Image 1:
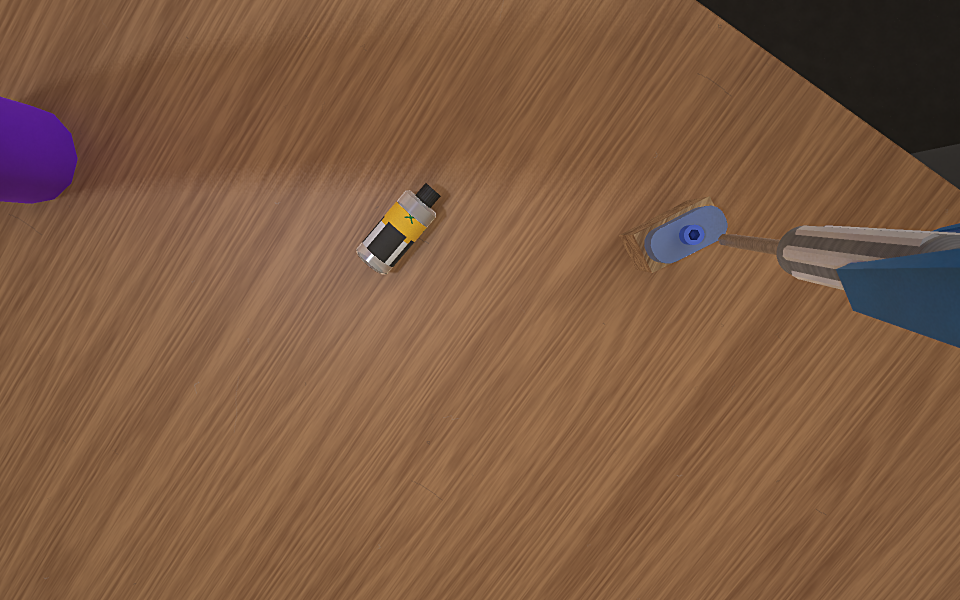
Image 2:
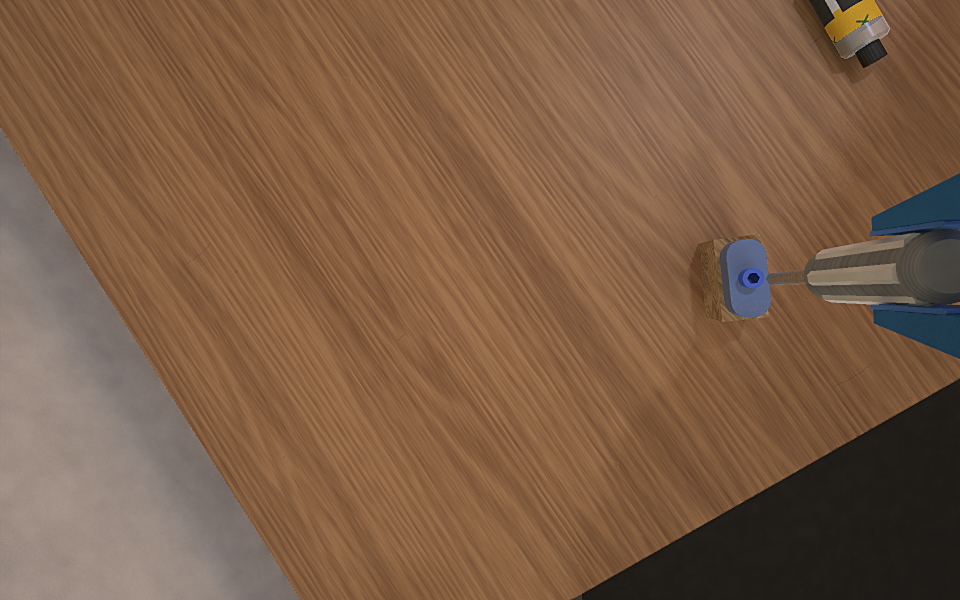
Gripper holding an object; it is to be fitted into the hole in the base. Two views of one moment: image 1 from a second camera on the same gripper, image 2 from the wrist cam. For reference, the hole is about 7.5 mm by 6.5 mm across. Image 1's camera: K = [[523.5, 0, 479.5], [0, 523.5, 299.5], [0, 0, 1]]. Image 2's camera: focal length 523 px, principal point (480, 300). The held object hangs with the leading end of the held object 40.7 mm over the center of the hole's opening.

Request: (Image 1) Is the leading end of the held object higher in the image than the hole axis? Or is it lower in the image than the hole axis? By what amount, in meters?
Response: Lower, 0.0030 m
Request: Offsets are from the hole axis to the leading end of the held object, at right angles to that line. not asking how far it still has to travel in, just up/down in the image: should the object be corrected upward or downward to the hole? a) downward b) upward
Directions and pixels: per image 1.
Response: b
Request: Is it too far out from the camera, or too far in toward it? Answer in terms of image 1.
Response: Too far out from the camera, 1.4 mm.
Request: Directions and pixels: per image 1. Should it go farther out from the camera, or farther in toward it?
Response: Farther in toward the camera, 1.4 mm.
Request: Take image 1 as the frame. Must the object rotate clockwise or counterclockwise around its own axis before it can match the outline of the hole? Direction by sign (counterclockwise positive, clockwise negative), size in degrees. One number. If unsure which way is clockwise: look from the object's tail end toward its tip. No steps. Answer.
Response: 5
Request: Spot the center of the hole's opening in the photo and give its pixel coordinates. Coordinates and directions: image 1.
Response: (694, 234)
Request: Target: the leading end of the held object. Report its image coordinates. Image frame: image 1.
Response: (723, 239)
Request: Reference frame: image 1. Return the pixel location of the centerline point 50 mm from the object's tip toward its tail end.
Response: (769, 246)
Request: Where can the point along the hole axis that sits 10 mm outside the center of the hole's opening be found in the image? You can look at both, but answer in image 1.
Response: (700, 234)
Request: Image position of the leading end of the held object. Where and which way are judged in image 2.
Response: (772, 278)
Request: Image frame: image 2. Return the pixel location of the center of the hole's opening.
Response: (753, 278)
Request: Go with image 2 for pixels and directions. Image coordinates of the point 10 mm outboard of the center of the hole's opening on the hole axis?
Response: (759, 278)
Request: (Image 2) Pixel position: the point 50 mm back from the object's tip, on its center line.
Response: (806, 276)
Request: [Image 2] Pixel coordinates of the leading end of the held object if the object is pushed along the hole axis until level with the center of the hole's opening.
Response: (747, 278)
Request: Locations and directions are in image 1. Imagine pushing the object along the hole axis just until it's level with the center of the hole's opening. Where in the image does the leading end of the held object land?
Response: (696, 239)
